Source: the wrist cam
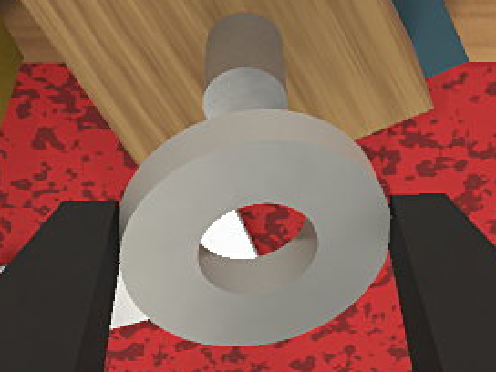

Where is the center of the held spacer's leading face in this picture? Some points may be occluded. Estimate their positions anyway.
[250, 215]
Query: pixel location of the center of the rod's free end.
[245, 103]
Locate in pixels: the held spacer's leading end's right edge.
[377, 200]
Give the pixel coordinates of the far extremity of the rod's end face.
[245, 138]
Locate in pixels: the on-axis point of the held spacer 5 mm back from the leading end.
[257, 246]
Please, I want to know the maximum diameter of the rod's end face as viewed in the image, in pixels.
85 px
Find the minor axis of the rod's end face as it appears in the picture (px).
70 px
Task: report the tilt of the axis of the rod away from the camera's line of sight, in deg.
34°
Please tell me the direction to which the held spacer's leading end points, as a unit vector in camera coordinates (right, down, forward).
[-0.15, -0.49, 0.86]
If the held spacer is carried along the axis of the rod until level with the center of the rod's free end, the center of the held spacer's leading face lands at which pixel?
[248, 100]
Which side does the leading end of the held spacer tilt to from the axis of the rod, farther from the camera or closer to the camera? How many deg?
Closer, 1°
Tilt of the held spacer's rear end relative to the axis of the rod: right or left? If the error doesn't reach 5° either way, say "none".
Right
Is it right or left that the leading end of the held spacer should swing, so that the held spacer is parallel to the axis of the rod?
Right
